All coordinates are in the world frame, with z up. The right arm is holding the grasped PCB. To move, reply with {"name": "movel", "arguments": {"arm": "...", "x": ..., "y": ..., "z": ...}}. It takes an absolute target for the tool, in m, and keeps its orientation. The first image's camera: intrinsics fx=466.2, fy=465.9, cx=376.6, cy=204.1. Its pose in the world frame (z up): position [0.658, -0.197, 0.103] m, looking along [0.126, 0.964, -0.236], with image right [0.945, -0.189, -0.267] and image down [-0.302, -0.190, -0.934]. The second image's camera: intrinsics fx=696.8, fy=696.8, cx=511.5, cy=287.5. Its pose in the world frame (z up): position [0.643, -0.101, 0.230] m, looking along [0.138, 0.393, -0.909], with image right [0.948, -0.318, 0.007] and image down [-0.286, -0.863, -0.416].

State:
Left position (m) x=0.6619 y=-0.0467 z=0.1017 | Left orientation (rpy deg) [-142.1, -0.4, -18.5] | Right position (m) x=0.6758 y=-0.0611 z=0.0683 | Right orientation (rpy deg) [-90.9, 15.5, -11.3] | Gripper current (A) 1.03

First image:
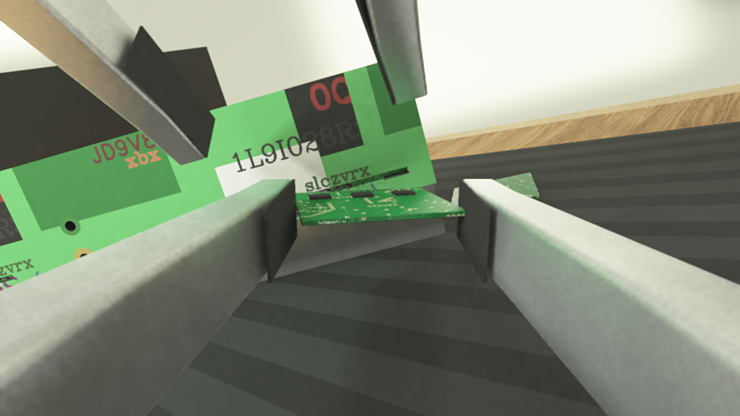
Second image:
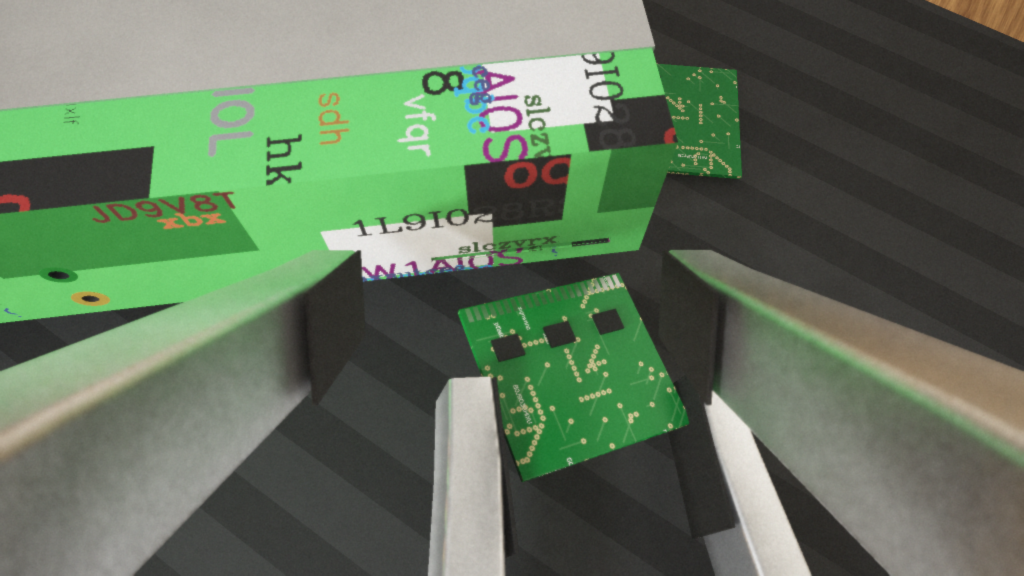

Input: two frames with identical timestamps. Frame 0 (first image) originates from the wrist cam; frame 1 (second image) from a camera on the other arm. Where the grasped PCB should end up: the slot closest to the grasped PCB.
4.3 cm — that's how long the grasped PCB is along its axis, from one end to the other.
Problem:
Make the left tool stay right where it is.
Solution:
{"name": "movel", "arguments": {"arm": "left", "x": 0.6619, "y": -0.0467, "z": 0.1017}}

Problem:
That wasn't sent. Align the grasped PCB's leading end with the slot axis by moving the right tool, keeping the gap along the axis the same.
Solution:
{"name": "movel", "arguments": {"arm": "right", "x": 0.6723, "y": -0.0604, "z": 0.0691}}

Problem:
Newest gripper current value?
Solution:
1.03 A
